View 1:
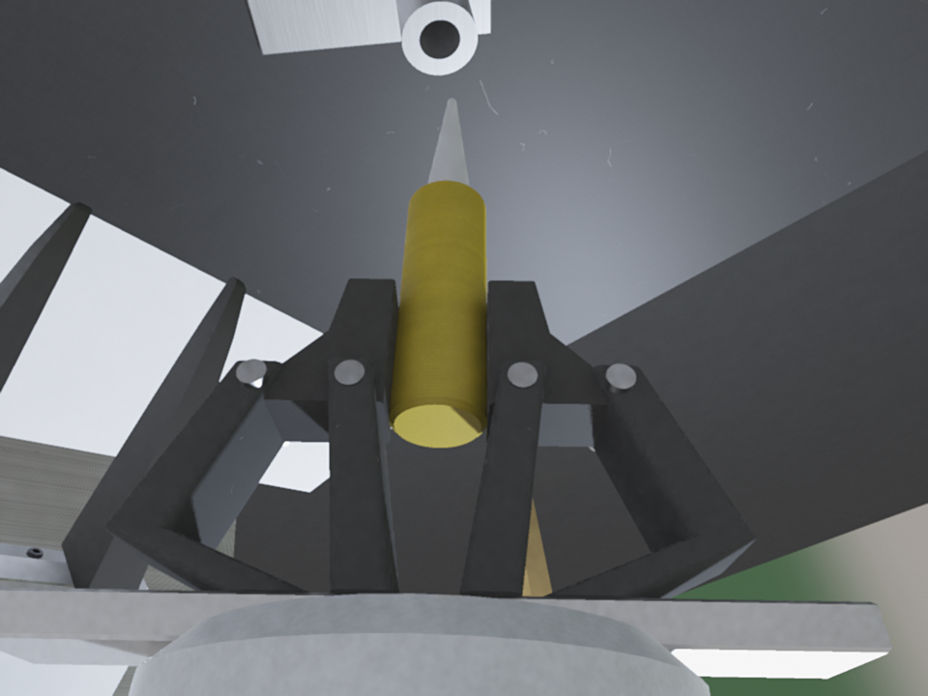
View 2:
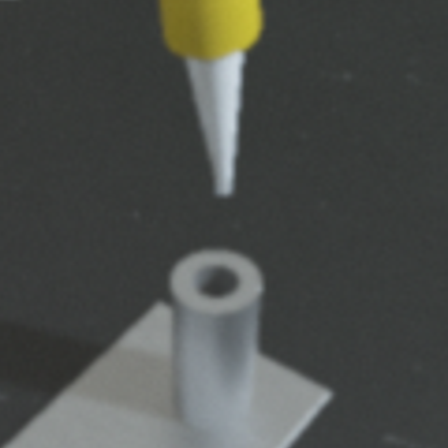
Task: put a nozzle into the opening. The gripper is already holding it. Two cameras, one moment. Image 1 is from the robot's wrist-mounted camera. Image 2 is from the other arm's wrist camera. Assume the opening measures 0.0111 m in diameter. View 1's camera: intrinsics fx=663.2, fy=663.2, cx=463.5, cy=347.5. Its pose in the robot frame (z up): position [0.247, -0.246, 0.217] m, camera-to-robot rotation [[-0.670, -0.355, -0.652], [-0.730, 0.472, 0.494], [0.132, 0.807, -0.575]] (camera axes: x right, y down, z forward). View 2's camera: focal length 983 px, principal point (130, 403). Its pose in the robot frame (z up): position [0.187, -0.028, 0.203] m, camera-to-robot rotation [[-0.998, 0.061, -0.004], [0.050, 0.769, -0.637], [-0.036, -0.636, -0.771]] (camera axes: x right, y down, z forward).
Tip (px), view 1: (452, 102)
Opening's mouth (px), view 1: (439, 40)
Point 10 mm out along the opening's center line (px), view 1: (444, 60)
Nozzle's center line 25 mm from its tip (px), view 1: (449, 168)
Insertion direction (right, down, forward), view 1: [-0.13, -0.81, 0.58]
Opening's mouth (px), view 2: (216, 281)
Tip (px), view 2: (224, 190)
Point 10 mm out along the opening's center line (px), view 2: (217, 248)
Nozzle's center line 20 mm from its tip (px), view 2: (218, 114)
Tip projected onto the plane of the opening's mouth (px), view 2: (220, 283)
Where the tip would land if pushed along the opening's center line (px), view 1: (440, 43)
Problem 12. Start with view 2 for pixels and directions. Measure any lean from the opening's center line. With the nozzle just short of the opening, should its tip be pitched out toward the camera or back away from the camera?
Out toward the camera
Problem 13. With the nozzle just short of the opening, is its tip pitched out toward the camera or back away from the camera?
Back away from the camera
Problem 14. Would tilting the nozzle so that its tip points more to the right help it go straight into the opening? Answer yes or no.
no
